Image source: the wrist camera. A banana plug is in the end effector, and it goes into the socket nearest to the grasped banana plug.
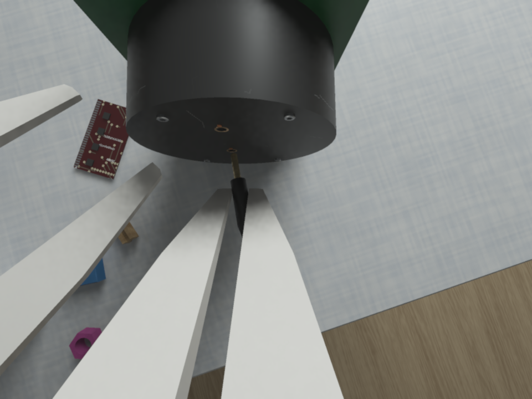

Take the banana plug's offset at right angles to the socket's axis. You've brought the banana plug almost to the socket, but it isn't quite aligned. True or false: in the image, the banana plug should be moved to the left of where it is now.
True
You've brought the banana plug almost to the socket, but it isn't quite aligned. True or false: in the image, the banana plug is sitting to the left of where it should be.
False
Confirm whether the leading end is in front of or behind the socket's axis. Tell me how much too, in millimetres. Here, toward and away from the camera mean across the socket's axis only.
Hard to tell from this view: probably between 4.0 mm in front and 6.0 mm behind. I'd look again from closer, or from another side.
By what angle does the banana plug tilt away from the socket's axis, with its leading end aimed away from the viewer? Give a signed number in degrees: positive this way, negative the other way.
15.5
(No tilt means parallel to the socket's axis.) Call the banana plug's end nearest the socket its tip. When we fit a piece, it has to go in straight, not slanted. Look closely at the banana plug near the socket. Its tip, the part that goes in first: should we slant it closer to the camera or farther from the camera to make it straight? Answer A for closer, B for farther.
A
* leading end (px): (233, 154)
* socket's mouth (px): (231, 150)
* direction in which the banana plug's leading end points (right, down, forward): [-0.19, -0.93, 0.30]
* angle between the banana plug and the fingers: 41.9°
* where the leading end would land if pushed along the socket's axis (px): (233, 151)
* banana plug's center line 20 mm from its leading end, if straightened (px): (233, 186)
